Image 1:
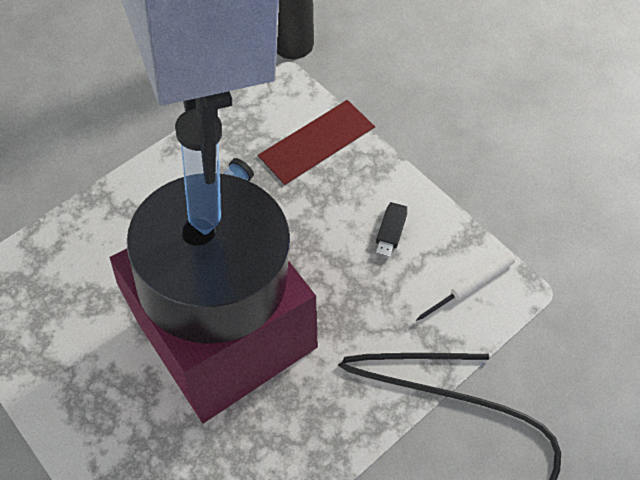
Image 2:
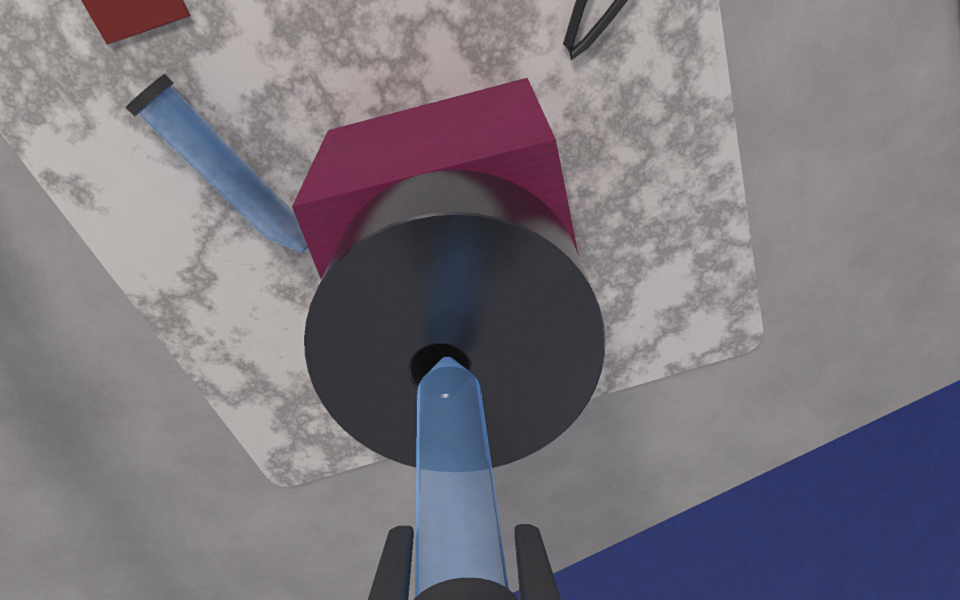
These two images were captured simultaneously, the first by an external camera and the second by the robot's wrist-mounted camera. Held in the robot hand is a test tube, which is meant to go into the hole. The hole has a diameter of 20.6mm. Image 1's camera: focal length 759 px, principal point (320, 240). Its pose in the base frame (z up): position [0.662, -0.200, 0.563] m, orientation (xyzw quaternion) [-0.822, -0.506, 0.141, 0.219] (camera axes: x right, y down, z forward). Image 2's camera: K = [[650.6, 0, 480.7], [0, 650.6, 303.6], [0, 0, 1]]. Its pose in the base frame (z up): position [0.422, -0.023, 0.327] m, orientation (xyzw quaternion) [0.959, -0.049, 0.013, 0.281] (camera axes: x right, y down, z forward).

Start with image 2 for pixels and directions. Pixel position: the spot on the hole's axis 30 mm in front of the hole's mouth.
(437, 424)

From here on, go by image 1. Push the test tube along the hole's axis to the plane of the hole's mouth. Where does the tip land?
(205, 232)

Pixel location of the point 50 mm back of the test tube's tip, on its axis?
(202, 186)

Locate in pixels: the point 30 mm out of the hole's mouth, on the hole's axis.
(195, 203)

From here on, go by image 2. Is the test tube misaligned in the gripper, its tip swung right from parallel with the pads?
No

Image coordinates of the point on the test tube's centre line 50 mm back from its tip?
(453, 460)

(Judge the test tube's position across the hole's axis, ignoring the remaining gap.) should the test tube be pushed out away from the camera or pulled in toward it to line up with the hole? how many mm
pushed out away from the camera, 4.3 mm

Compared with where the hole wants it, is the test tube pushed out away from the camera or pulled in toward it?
Pulled in

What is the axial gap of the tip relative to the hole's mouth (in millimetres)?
1.7 mm

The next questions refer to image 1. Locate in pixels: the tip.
(205, 231)

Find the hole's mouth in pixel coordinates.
(198, 231)

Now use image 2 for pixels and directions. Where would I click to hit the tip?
(447, 363)

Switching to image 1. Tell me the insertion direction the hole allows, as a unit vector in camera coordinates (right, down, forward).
[-0.08, 0.55, 0.83]

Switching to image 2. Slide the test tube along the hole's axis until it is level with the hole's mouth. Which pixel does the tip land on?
(447, 360)

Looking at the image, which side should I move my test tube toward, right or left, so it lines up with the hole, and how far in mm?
Left, 2.2 mm

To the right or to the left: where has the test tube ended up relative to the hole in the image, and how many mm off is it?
To the right, 2.2 mm

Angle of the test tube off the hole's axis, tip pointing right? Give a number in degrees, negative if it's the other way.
-3

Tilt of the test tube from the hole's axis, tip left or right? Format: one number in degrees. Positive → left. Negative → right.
3

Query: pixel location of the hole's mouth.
(440, 370)

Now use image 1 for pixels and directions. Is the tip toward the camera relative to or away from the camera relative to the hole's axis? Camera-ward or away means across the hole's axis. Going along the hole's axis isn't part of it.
Toward
